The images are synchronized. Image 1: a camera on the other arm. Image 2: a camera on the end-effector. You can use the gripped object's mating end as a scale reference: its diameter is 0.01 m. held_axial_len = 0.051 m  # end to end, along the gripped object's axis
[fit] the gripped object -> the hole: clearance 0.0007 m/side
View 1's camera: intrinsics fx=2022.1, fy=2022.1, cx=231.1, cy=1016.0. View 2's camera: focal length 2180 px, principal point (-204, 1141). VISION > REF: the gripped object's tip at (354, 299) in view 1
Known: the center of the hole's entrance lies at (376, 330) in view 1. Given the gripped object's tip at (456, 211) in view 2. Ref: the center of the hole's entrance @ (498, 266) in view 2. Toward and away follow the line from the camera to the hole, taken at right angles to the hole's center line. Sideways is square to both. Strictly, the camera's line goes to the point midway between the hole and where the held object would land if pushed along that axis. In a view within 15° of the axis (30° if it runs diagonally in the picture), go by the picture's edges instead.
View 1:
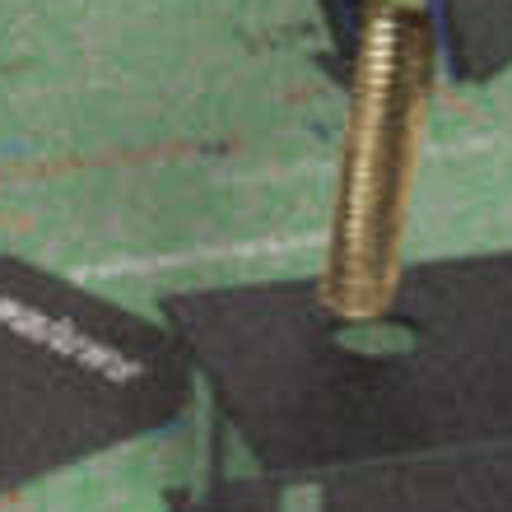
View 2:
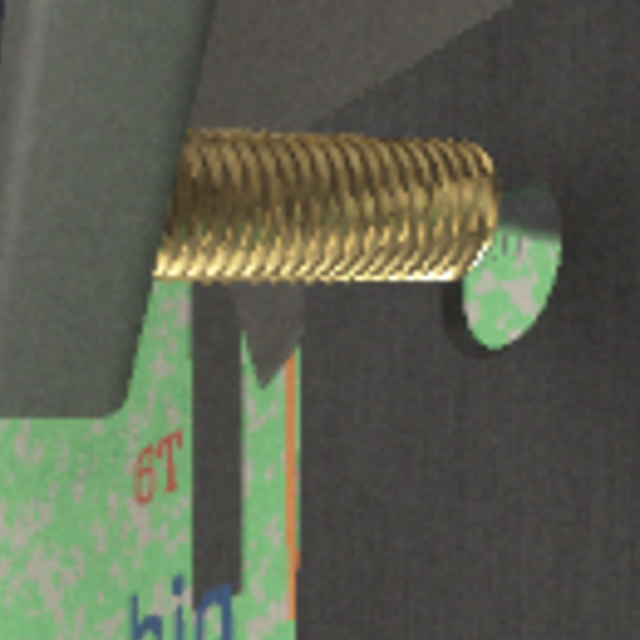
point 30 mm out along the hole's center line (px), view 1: (388, 95)
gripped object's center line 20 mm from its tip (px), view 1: (379, 155)
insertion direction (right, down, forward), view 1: [0.00, 0.72, 0.69]
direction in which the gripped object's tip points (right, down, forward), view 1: [-0.11, 0.62, 0.78]
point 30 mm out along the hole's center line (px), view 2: (156, 204)
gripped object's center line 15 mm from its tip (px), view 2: (300, 208)
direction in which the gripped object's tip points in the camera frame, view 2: [0.88, -0.17, 0.44]
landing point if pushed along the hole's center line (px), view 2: (484, 216)
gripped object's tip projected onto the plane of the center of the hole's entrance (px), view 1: (353, 318)

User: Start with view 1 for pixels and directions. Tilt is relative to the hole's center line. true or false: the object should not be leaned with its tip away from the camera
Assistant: true

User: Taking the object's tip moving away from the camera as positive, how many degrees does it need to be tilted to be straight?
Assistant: -7.1°

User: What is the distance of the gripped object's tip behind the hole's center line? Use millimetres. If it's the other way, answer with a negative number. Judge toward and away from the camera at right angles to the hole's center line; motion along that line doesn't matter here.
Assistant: 3.3

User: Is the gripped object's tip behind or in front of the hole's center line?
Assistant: behind

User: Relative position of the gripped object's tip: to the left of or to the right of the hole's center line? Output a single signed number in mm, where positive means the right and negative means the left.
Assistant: -3.0

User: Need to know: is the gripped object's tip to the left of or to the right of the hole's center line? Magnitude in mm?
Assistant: left, 3.0 mm

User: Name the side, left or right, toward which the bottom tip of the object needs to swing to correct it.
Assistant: right
